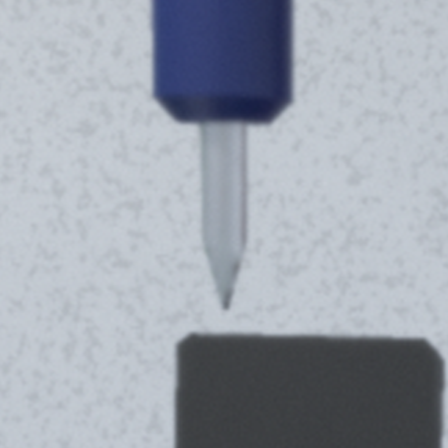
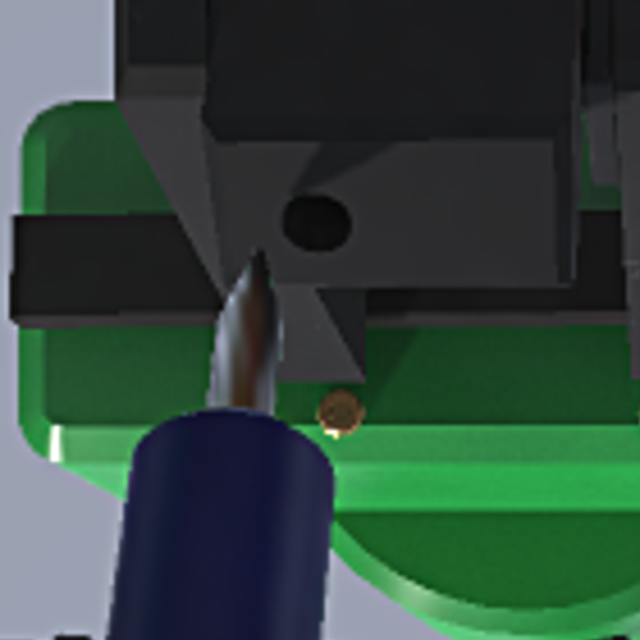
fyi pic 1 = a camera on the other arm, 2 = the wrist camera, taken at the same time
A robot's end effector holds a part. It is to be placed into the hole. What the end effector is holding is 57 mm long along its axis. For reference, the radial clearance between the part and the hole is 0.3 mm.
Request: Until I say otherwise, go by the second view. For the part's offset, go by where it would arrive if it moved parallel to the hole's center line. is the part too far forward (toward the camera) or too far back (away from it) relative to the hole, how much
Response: too far back, 1 mm

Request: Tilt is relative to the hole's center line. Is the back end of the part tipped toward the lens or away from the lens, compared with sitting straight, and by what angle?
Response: Away from the lens, 9°

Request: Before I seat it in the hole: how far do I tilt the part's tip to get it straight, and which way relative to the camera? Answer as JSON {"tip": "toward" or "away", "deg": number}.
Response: {"tip": "away", "deg": 9}

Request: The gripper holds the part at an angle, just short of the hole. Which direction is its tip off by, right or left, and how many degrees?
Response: Left, 2 degrees

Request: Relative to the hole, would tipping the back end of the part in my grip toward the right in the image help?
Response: No
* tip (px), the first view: [225, 309]
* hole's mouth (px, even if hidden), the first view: [262, 338]
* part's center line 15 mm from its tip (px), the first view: [223, 137]
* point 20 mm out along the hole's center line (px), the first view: [267, 113]
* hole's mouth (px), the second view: [316, 223]
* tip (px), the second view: [259, 251]
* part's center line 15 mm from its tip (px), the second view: [237, 436]
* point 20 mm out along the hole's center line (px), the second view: [285, 434]
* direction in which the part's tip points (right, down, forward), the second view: [0.07, -0.86, 0.51]
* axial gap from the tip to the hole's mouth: 0.003 m
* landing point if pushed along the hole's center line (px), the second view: [263, 227]
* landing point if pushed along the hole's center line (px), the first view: [224, 337]

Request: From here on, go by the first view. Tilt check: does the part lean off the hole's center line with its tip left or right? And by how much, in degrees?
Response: 1 degree right

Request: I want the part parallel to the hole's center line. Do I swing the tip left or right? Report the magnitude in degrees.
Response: 1 degree left

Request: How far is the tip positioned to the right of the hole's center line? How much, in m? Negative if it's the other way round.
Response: -0.003
